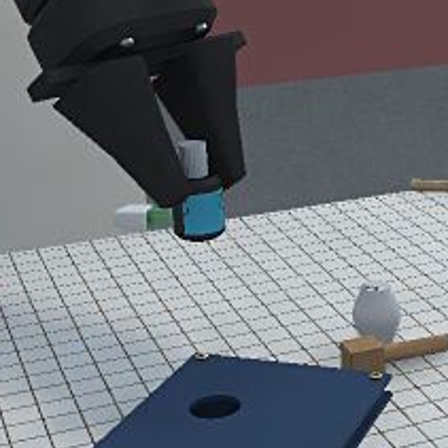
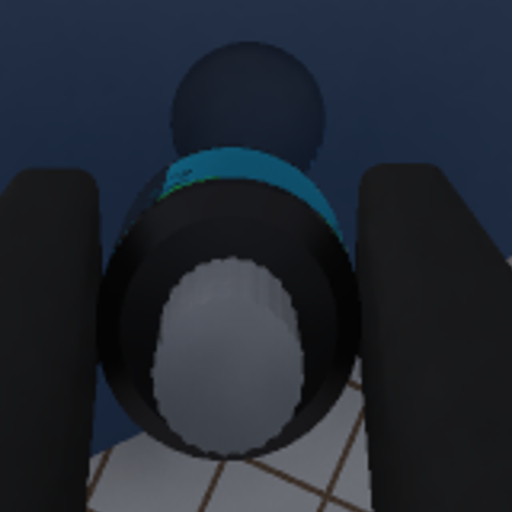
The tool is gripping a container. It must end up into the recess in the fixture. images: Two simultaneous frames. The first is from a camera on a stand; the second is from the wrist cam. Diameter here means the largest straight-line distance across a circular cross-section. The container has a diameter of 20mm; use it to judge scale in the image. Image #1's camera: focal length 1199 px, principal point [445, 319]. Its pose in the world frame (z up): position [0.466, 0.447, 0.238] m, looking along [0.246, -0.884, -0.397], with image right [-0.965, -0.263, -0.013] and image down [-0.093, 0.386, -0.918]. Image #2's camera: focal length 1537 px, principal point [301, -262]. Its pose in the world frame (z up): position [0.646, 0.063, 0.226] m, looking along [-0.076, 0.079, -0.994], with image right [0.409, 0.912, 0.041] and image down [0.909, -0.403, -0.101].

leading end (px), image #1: [200, 234]
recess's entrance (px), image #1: [215, 406]
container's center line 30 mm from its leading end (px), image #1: [193, 159]
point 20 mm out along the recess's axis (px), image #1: [210, 362]
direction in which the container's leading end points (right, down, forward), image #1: [0.00, 0.91, 0.41]
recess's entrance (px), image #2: [248, 120]
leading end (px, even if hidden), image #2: [230, 257]
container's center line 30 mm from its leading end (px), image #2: [228, 349]
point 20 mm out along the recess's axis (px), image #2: [249, 144]
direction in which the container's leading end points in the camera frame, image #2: [-0.04, 0.12, 0.99]
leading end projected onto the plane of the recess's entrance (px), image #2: [232, 131]
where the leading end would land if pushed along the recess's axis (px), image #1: [216, 403]
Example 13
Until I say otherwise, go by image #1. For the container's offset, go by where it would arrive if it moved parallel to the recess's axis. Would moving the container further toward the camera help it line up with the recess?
Yes
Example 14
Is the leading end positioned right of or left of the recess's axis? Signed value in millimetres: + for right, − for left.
0.8
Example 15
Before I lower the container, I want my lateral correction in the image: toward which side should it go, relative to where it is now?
The left.
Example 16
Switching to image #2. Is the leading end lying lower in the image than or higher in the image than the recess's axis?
lower
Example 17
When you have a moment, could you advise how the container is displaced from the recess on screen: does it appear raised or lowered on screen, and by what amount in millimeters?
Lowered, 1.4 mm
